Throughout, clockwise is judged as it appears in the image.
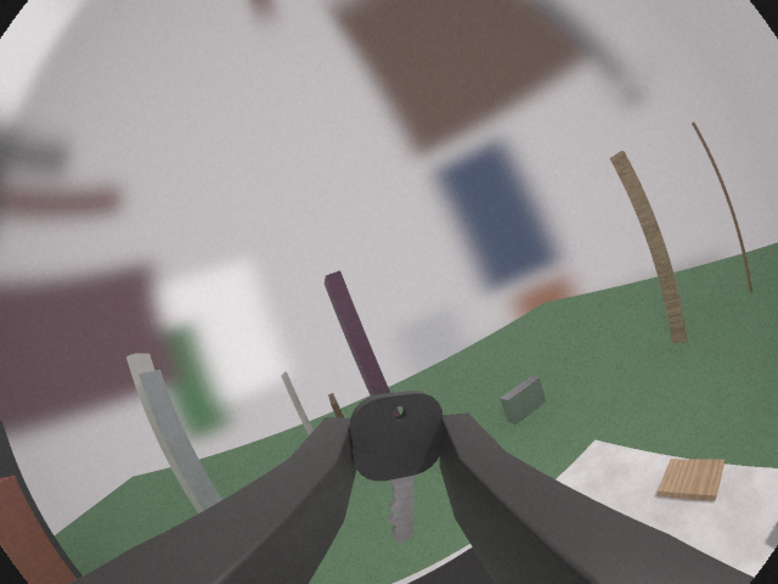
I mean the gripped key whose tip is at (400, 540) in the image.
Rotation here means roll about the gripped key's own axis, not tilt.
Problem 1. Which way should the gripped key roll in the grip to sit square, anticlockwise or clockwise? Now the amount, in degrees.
clockwise, 18°
